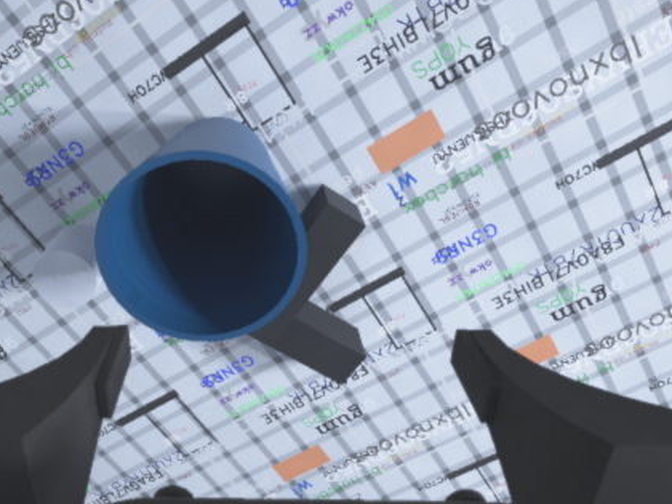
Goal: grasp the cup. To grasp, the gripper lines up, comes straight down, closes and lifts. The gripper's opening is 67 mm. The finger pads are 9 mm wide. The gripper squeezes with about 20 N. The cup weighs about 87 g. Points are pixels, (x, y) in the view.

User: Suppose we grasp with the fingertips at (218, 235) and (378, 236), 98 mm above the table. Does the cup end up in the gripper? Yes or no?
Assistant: Yes
